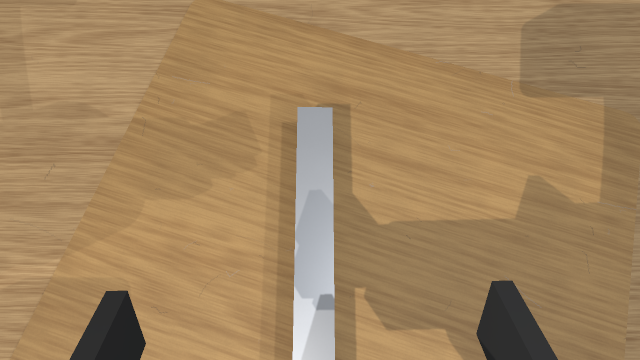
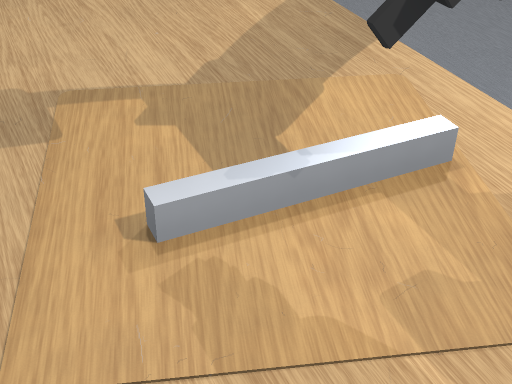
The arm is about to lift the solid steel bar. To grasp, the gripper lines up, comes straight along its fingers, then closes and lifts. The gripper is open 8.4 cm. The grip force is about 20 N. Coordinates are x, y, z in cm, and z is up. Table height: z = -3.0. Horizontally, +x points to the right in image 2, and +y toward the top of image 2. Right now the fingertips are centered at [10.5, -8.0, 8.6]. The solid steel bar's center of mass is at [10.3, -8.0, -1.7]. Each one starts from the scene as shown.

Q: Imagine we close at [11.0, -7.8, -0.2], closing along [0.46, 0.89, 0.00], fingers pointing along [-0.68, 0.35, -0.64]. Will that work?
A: No.

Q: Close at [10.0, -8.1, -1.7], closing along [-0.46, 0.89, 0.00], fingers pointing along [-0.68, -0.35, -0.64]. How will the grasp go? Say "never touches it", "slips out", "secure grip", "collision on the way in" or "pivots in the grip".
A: secure grip

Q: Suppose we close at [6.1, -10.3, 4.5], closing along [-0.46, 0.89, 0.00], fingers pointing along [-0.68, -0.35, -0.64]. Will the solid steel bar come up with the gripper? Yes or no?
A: No

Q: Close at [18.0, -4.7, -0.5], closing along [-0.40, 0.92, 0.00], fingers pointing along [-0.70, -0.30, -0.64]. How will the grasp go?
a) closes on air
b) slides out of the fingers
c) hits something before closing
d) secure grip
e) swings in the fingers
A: e

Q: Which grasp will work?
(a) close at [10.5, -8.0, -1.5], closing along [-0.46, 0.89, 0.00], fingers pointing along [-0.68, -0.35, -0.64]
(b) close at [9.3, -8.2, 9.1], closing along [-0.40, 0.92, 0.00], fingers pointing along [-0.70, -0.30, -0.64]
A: (a)

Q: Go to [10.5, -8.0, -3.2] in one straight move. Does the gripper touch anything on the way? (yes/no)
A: yes

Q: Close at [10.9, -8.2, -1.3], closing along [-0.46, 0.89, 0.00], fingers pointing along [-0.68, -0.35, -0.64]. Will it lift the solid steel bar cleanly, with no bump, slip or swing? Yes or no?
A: Yes

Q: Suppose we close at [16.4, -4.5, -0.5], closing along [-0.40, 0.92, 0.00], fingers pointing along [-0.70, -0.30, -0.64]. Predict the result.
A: It swings in the fingers, since they grip too far from its center of mass.

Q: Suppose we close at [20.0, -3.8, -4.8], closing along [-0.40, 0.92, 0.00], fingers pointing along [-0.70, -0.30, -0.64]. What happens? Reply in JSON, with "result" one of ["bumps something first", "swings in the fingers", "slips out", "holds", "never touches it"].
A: {"result": "bumps something first"}
